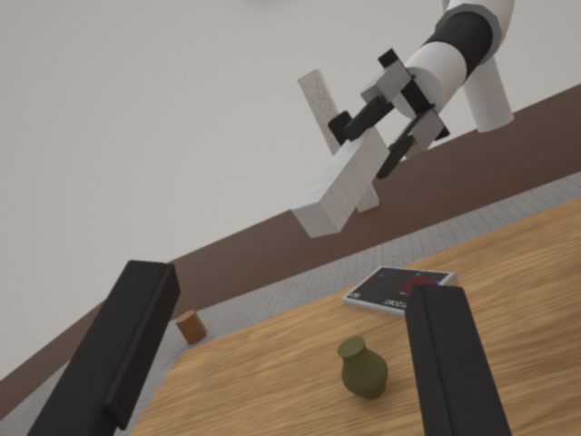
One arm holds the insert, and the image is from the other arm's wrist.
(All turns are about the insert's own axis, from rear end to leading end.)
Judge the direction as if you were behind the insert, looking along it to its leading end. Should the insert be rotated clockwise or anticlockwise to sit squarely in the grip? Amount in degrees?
clockwise, 8°
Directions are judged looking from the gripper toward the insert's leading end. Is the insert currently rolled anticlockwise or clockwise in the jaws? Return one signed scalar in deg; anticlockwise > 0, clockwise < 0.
8
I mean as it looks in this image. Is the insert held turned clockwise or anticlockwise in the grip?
clockwise
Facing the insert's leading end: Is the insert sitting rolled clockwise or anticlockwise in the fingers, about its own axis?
clockwise
